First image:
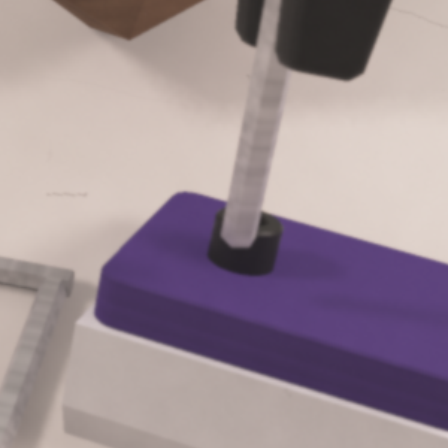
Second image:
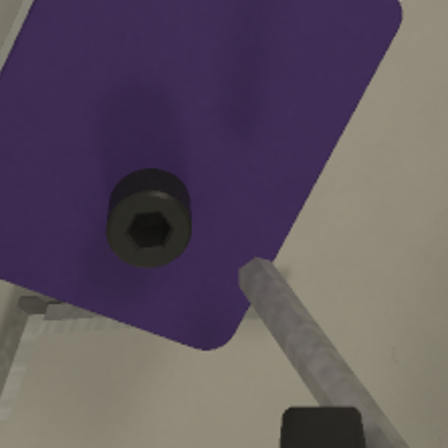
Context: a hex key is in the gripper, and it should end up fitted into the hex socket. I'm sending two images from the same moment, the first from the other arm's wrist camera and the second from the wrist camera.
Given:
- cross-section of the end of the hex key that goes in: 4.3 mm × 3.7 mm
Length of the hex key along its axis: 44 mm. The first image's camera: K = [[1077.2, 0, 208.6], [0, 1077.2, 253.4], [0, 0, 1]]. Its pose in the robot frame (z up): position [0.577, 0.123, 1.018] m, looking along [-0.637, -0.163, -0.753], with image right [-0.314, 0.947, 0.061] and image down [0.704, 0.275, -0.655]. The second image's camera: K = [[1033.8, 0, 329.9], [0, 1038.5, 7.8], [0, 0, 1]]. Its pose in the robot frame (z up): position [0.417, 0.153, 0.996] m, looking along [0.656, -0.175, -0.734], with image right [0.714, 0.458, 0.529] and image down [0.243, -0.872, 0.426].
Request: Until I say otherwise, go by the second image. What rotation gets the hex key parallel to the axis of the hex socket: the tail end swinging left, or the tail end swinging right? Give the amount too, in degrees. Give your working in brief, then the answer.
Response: Tip at (254,272)
20 mm back along its center line: (341,394)
If it were straight, that would be at (272,386)
The difference has a component of 69.3 px right
At about 10.9 px/mm, that's 69.3 / 10.9 = 6.4 mm
Its tail end leans asin(6.4 / 20) = 19° that way, so its tip points left
Answer: 19° left
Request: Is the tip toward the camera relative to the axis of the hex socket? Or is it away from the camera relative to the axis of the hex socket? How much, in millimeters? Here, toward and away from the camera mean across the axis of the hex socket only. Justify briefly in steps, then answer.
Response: The second image: tip at (254,272), hex socket at (149,231)
The first image: tip at (237,237), hex socket at (250,218)
Let g be the gap along the axis, d the offset away from the second image's camera, and s the offset to the right in the second image
s ≈ 10.9 mm
In the second image it looks 4.4 mm out along the axis: 0.47 g + 0.88 d - 0.09 s = 4.4
In the first image it looks -2.6 mm out along the axis: 0.94 g - 0.13 d - 0.33 s = -2.6
Solving: g = 1.8 mm, d = 5.2 mm
Answer: 5.2 mm away
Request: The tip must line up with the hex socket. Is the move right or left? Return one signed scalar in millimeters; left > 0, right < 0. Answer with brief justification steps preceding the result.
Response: Tip at (254,272), hex socket at (149,231)
Gap along the axis ≈ 1.7 mm
Pushed straight in, it lands at (252,264)
Its miss has a component of 100.8 px right
Scale that way ≈ 9.29 px/mm
Offset = 100.8 / 9.29 = 10.9 mm
Answer: +10.9
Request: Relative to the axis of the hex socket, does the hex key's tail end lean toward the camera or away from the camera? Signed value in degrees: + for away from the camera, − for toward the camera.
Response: +8
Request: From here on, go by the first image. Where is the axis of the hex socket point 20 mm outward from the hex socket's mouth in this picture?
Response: (284,71)
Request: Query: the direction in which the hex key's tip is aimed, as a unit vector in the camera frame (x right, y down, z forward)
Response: [-0.13, 0.72, 0.68]
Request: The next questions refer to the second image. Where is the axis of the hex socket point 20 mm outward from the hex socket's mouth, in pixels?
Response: (146,339)
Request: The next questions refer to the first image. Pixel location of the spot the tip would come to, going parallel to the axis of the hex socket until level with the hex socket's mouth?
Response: (235,250)
